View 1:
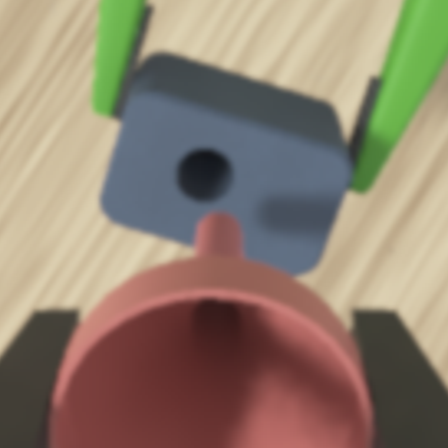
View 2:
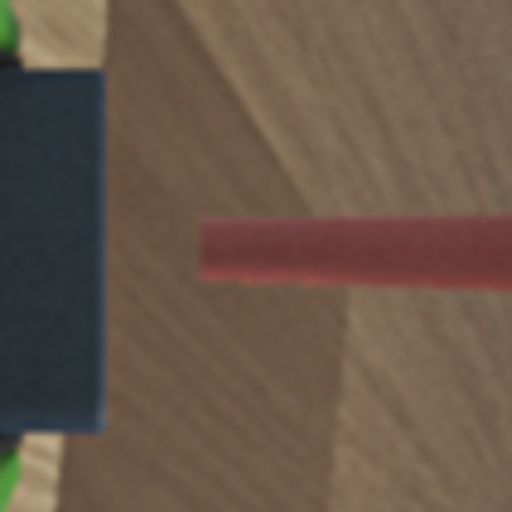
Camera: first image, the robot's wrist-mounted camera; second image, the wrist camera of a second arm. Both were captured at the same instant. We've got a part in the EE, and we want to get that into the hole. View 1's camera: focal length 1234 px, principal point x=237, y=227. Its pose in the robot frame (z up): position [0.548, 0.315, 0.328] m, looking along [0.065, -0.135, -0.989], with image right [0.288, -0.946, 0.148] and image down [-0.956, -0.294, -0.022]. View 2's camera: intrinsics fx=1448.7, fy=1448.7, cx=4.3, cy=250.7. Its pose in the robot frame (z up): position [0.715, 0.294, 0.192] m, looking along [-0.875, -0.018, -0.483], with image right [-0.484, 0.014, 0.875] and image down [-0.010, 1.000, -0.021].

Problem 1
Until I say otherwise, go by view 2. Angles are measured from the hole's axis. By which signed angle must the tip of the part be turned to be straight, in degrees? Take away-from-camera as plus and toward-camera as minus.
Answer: -2°

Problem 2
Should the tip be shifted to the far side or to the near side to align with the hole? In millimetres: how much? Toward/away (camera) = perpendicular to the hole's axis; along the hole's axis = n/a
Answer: near side, 4.7 mm

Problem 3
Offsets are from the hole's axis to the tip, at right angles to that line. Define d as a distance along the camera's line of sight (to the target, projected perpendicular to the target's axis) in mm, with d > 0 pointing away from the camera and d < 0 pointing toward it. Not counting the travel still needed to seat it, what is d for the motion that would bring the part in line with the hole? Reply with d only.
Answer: -4.7
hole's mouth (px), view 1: x=204, y=175
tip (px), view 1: x=219, y=232
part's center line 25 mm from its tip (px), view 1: x=217, y=293
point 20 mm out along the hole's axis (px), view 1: x=201, y=220
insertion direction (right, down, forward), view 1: [0.00, -0.38, 0.92]
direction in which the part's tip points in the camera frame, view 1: [0.00, -0.34, 0.94]
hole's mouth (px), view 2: x=106, y=286
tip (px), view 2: x=200, y=248
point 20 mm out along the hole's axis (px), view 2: x=287, y=287
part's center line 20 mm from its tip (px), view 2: x=379, y=251
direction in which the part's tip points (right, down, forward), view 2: [-0.99, -0.01, 0.11]
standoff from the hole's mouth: 10.8 mm
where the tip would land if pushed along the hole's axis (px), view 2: x=106, y=248
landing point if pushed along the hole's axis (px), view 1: x=220, y=207

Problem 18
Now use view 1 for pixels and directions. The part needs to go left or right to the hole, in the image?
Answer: Left

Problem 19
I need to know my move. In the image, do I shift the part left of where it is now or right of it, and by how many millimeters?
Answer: Left of it, 2.9 mm
